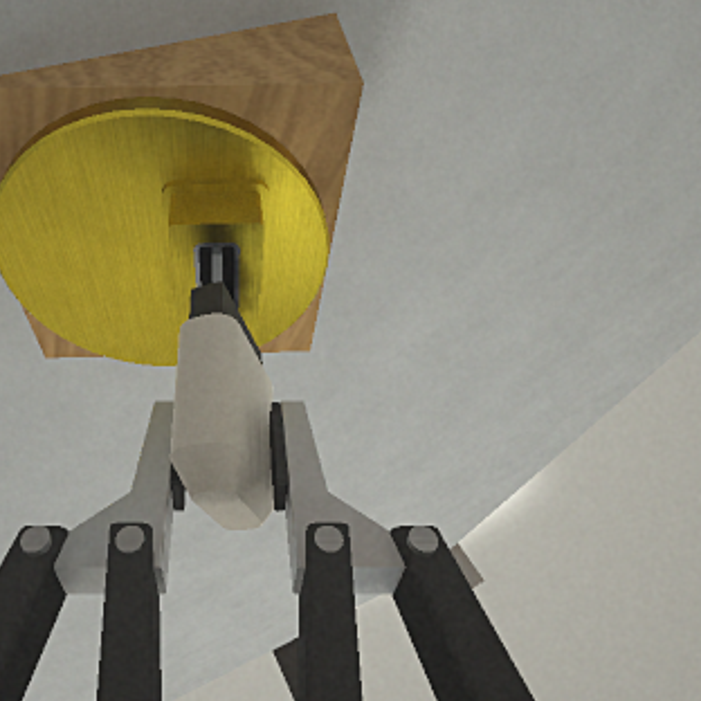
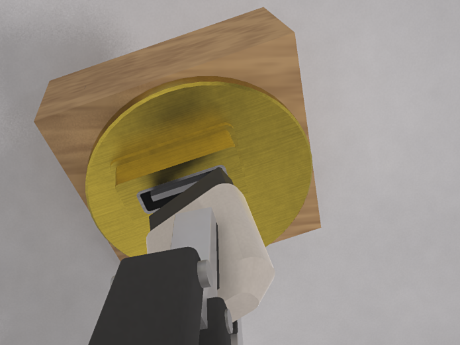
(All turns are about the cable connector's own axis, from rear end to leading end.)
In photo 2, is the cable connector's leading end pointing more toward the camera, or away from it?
Away
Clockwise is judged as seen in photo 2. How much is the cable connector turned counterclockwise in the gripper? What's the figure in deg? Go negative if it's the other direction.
21
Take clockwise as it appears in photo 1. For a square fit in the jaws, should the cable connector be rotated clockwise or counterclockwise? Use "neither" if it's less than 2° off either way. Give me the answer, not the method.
Clockwise
